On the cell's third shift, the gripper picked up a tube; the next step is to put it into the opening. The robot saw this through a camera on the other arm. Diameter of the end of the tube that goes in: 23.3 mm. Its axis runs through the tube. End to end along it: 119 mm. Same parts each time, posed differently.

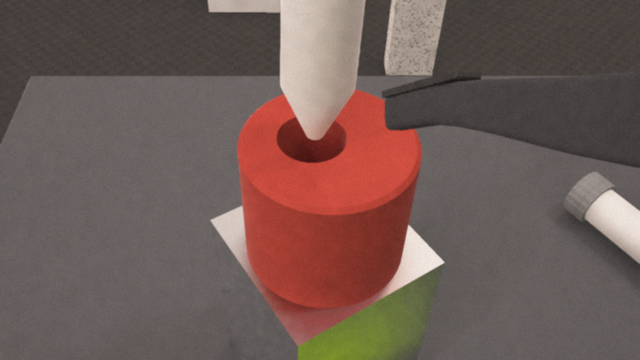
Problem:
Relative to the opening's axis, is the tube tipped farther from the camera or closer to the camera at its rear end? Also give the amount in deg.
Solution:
farther, 1 degree
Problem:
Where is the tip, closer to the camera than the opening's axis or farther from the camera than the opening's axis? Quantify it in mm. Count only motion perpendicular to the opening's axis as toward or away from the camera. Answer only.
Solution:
closer, 3.9 mm
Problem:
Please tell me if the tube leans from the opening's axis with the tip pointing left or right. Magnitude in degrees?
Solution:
left, 1 degree

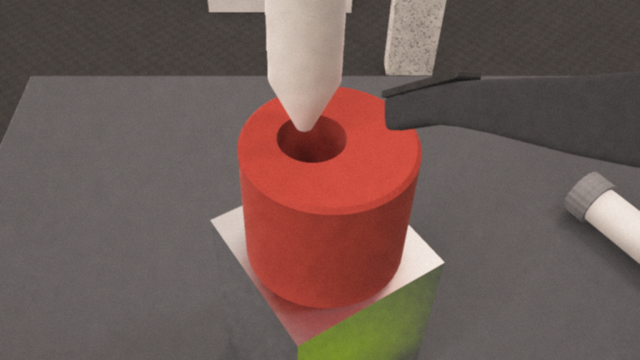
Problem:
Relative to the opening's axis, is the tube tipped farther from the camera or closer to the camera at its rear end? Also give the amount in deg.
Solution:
0 degrees
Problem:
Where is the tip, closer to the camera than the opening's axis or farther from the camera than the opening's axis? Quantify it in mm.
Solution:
farther, 3.1 mm
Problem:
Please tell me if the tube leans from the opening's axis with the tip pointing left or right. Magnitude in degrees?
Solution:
0 degrees

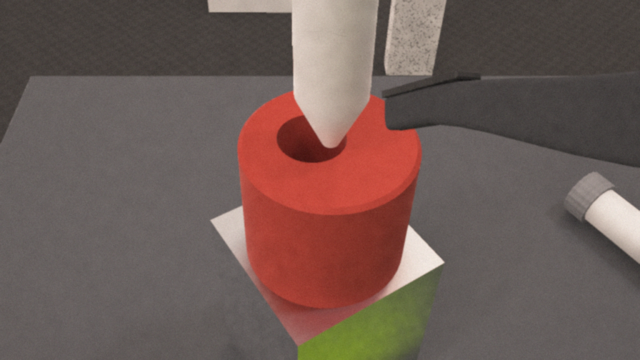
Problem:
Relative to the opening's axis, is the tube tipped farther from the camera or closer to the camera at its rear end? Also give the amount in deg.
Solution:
closer, 1 degree
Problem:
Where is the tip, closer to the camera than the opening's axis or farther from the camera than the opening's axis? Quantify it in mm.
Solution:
closer, 5.4 mm
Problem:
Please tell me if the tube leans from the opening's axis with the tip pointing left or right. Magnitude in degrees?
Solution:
right, 1 degree

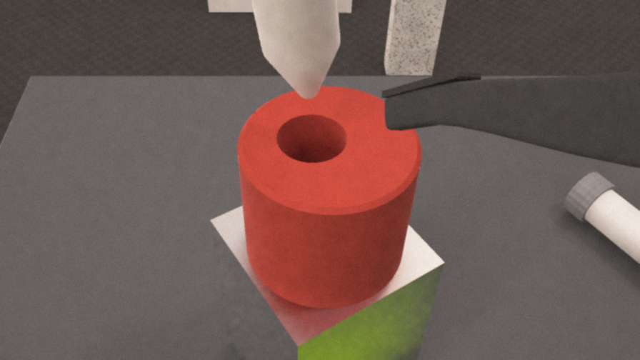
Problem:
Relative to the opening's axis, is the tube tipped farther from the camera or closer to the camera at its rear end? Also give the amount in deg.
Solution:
closer, 7 degrees
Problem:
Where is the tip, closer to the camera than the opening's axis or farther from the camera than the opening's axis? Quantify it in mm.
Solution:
farther, 1.5 mm
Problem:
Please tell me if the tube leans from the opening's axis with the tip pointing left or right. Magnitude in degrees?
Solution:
right, 7 degrees

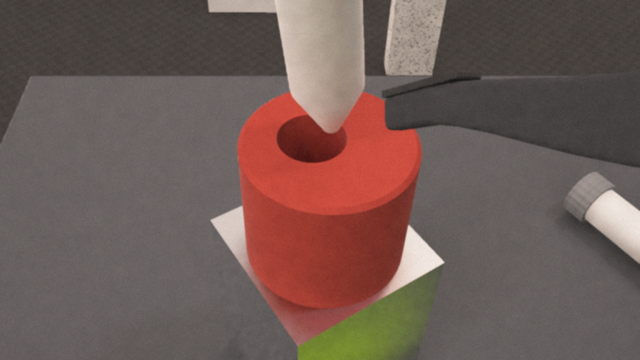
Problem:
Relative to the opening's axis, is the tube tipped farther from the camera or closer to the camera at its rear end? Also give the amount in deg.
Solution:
closer, 8 degrees
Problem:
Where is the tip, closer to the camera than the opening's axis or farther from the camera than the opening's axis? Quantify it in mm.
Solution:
closer, 0.3 mm
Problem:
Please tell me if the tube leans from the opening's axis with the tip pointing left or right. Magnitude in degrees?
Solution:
right, 6 degrees

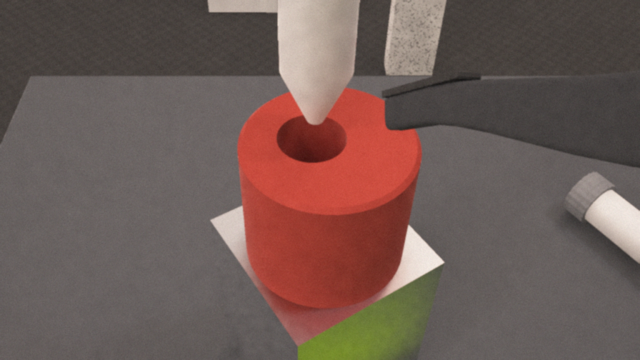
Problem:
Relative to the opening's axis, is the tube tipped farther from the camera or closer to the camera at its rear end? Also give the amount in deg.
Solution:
0 degrees
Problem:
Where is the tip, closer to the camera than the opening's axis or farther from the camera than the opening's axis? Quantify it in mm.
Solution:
farther, 2.2 mm
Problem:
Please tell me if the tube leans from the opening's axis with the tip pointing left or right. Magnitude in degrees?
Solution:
0 degrees

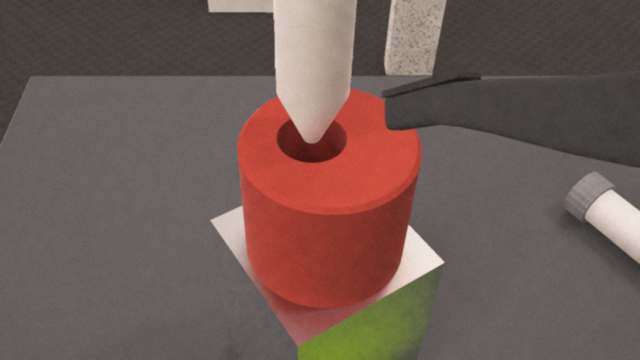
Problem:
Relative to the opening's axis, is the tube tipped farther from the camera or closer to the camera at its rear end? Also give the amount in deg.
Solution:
0 degrees
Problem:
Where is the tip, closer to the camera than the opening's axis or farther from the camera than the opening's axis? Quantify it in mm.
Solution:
0.0 mm
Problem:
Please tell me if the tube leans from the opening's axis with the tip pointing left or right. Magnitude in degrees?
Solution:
0 degrees

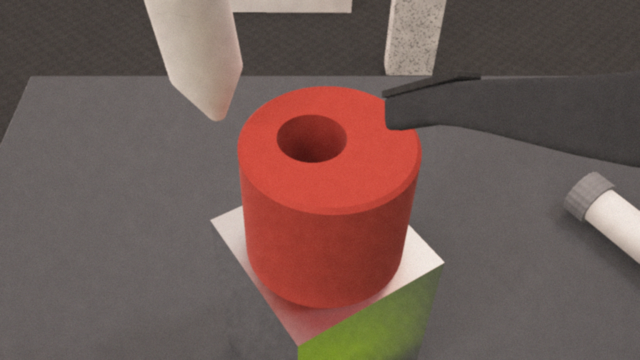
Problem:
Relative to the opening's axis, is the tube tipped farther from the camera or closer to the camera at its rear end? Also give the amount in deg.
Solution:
closer, 5 degrees
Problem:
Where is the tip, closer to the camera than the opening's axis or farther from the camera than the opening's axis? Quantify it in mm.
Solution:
farther, 8.6 mm
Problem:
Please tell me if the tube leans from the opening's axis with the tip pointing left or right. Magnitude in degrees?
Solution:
right, 5 degrees
